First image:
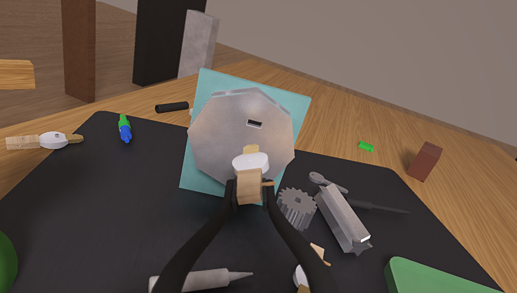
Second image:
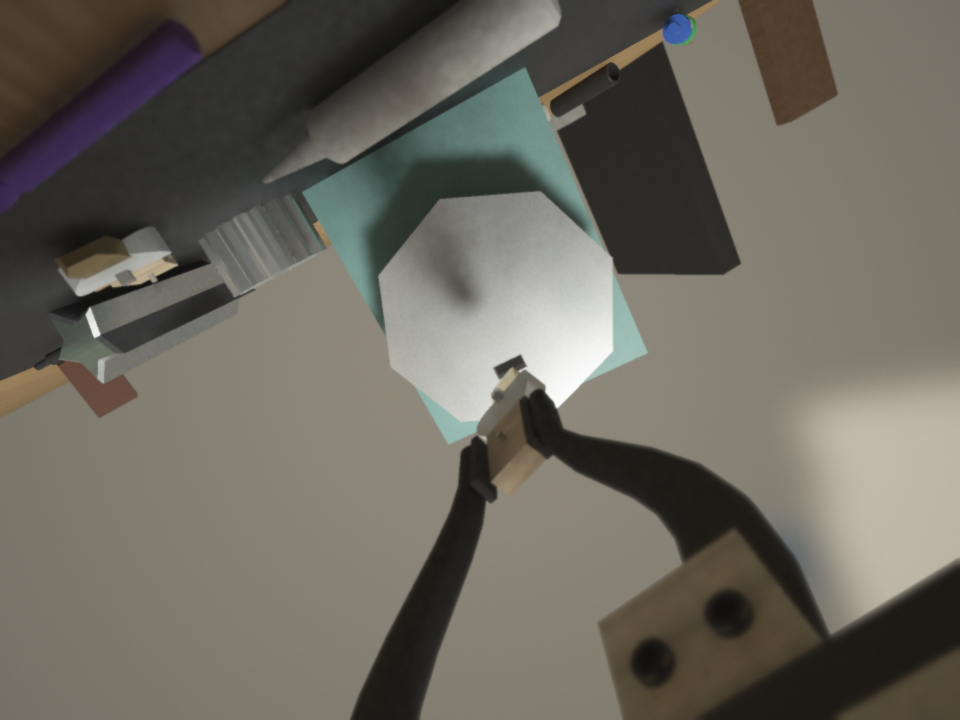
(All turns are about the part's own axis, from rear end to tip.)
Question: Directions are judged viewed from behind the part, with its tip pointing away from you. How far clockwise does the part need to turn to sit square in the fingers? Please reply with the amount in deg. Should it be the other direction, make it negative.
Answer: 9.0
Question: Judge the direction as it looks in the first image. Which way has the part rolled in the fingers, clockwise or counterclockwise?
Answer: Counterclockwise
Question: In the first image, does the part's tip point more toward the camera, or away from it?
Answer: Away
